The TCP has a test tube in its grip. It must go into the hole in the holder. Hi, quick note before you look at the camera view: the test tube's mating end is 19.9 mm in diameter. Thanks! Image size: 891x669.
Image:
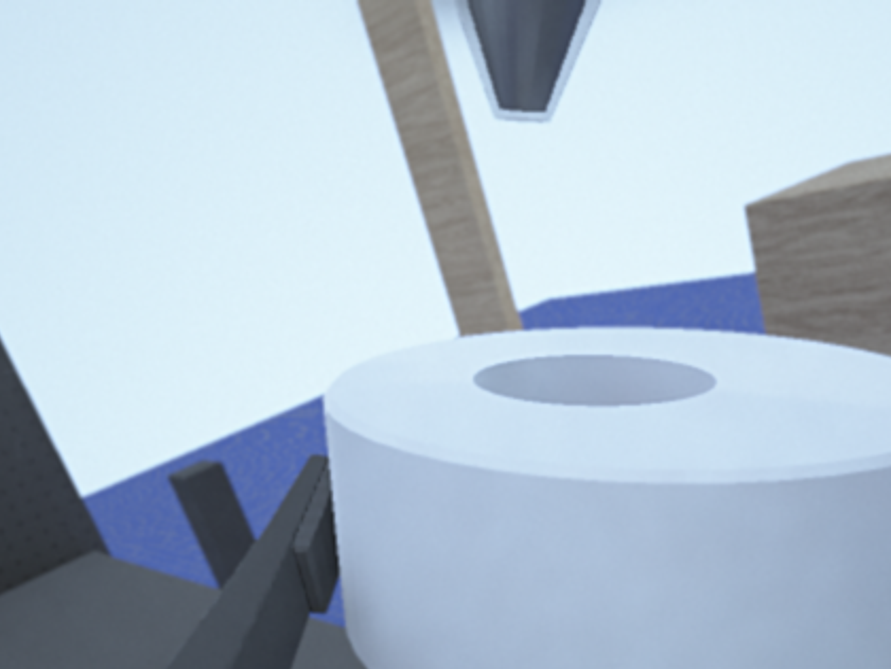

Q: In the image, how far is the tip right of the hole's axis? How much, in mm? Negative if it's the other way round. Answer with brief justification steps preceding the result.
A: Tip at [522, 120], hole at [594, 377]
Gap along the axis ≈ 22.7 mm
Pushed straight in, it lands at [525, 374]
Its miss has a component of 68.9 px left
Scale that way ≈ 10.26 px/mm
Offset = 68.9 / 10.26 = 6.7 mm
Answer: -6.7
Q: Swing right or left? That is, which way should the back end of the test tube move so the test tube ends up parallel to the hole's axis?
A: Left
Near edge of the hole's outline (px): [599, 406]
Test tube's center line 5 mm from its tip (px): [523, 57]
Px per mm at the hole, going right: 10.3
